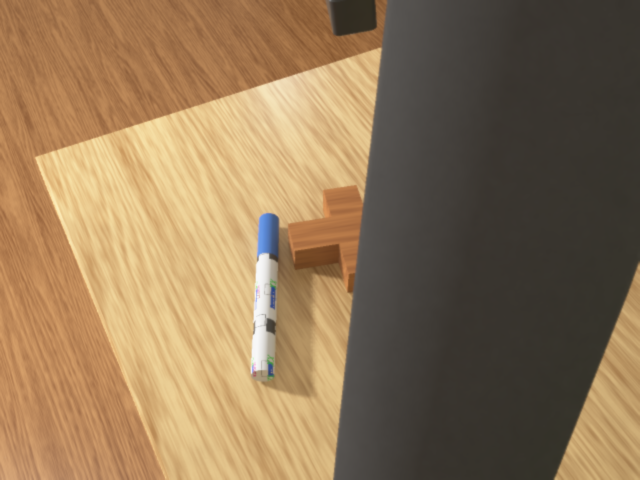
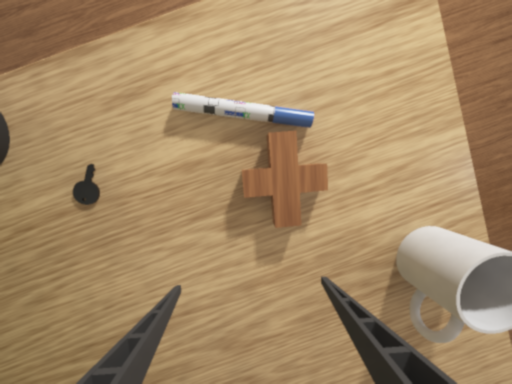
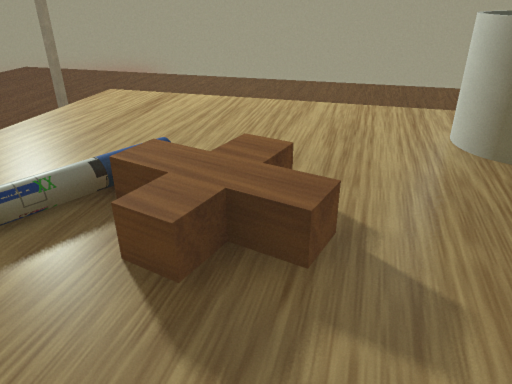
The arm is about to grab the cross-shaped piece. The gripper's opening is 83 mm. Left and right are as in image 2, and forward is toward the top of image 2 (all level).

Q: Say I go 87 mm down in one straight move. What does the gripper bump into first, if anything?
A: Nothing
